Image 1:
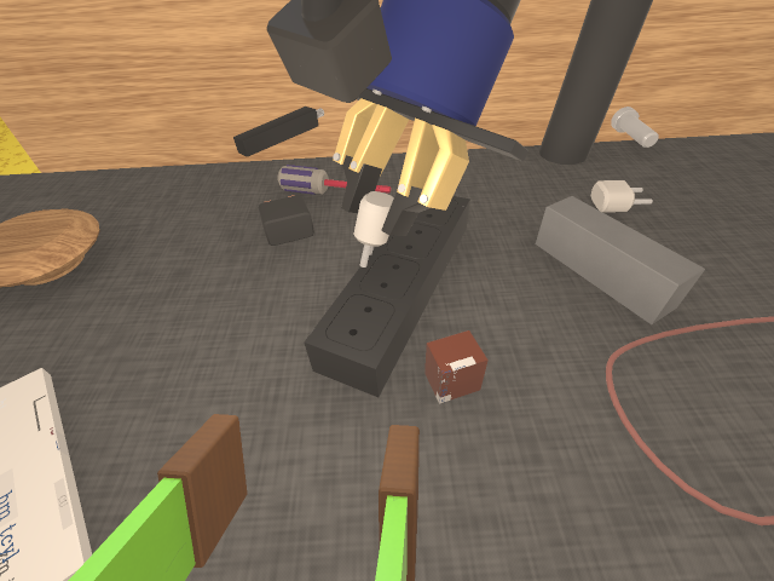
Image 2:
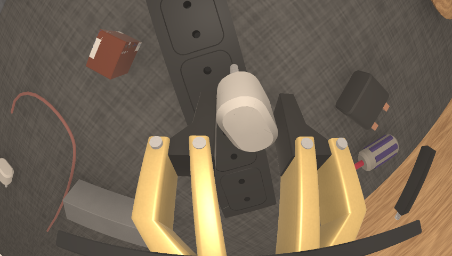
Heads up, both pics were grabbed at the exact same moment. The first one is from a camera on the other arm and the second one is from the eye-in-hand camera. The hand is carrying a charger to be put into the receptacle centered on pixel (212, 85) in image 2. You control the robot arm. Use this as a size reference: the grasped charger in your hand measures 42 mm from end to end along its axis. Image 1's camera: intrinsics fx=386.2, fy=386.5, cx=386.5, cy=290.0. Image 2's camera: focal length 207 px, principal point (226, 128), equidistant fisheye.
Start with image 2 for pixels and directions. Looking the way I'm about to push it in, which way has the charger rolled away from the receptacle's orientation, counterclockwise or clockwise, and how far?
Counterclockwise, 14.9°.
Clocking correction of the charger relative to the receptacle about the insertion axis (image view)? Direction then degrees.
CW 14.9 deg
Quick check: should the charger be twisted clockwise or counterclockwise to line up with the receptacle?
clockwise
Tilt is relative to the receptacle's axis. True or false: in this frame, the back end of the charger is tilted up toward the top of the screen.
False
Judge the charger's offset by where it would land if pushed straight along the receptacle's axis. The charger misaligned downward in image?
No
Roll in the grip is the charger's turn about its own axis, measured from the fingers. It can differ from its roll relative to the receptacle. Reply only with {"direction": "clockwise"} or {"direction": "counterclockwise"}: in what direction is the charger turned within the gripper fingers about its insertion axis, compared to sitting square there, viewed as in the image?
{"direction": "counterclockwise"}
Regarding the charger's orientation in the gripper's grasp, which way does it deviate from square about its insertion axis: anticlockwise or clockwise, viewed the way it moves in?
Anticlockwise
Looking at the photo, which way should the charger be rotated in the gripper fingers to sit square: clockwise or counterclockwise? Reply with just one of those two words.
clockwise
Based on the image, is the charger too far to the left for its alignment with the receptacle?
No
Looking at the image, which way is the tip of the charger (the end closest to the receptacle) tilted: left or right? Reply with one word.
right
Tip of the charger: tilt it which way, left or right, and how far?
3.2° to the left
